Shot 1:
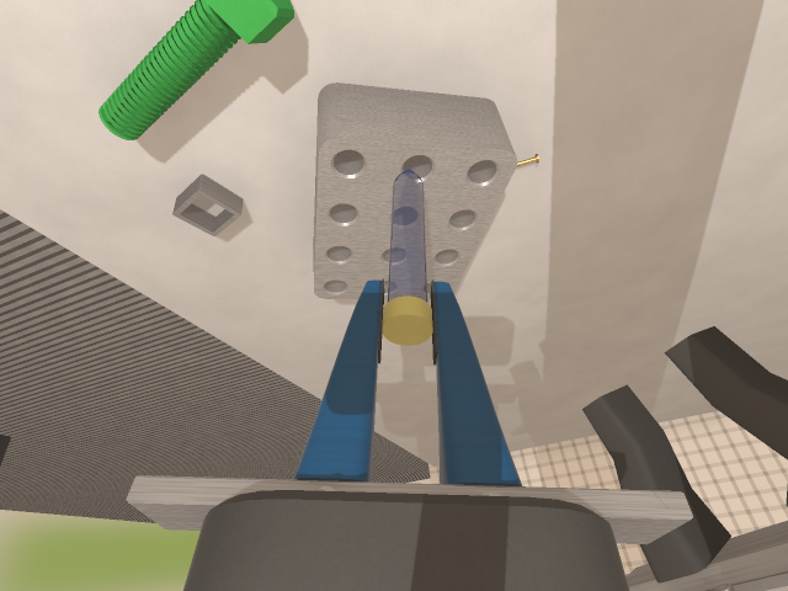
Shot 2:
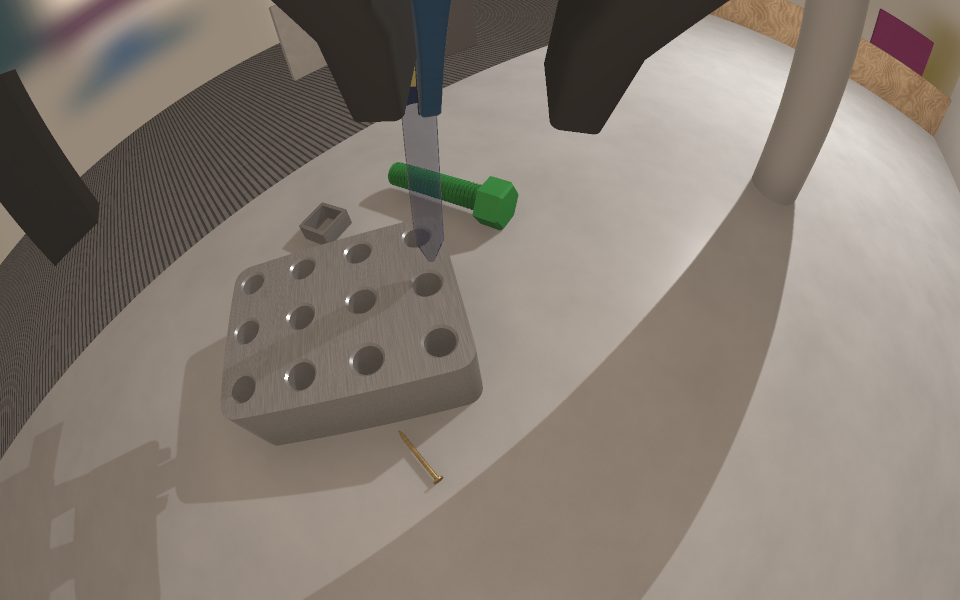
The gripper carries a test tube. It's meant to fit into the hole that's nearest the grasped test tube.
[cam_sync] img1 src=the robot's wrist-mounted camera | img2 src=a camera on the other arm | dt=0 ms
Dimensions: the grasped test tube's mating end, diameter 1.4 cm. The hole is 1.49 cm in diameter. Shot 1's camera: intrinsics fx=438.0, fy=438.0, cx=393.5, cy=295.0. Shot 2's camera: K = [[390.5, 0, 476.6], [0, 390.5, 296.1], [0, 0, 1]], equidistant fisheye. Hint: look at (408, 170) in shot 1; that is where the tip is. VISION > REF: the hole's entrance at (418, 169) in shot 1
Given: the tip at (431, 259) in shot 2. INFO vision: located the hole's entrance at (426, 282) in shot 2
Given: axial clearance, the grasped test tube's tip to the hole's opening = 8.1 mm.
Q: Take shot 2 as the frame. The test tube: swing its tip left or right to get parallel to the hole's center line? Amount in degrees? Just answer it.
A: 7 degrees right
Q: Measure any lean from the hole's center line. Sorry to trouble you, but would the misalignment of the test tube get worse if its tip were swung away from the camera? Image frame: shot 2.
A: No
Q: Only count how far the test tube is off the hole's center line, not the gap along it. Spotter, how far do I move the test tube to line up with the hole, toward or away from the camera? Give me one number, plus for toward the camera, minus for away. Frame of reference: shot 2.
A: +6.8 mm
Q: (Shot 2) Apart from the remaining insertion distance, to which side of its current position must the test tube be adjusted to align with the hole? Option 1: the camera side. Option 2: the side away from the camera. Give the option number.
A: 1
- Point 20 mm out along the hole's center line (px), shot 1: (423, 197)
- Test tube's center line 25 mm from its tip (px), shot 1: (408, 202)
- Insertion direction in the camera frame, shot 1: [-0.10, -0.83, 0.55]
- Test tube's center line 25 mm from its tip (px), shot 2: (427, 217)
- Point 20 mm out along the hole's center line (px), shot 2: (418, 256)
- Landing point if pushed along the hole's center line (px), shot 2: (434, 270)
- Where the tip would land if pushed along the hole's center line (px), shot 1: (406, 159)
